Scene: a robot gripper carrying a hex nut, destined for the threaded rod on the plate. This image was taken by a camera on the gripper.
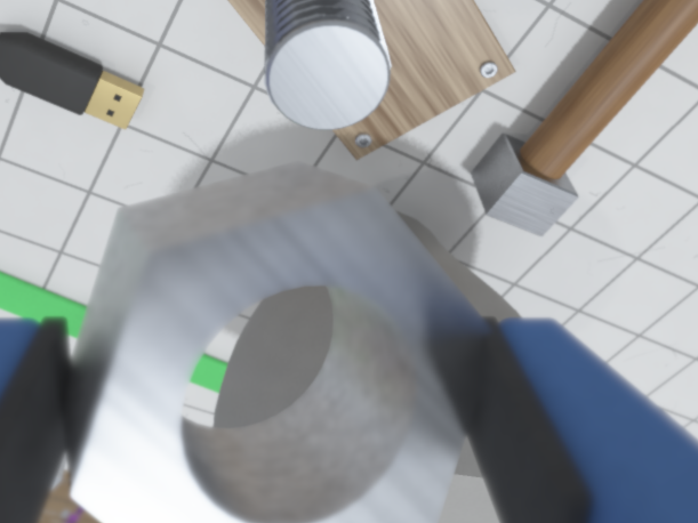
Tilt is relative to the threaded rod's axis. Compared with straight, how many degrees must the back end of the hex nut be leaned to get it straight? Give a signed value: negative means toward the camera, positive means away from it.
+27°
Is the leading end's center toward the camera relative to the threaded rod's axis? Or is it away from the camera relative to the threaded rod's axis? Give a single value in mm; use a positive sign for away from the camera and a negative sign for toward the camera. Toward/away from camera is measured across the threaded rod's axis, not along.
2.3
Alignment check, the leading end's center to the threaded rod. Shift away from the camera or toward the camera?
toward
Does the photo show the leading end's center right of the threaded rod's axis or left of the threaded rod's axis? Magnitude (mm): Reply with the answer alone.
left, 11.9 mm
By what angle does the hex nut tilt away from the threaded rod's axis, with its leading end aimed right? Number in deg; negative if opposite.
-21
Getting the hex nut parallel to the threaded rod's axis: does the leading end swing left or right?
right
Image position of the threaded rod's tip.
(328, 80)
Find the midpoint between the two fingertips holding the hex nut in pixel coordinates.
(269, 368)
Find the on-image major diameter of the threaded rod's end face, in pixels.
118 px
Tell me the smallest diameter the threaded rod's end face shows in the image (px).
102 px
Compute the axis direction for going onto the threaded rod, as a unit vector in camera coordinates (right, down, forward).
[0.00, -0.58, 0.82]
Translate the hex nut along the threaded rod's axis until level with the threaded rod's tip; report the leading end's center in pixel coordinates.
(251, 96)
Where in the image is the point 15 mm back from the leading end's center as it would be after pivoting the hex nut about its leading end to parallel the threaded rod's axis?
(237, 471)
